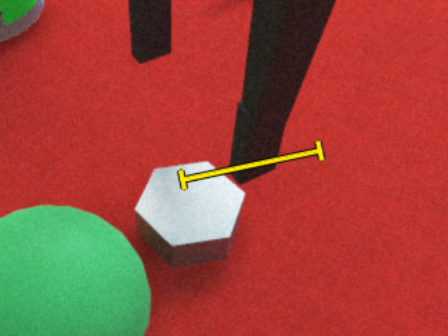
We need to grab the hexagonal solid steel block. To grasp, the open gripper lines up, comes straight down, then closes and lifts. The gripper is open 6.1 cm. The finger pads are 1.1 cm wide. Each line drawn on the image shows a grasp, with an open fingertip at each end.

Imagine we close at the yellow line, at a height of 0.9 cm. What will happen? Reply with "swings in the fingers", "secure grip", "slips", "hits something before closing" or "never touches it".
hits something before closing
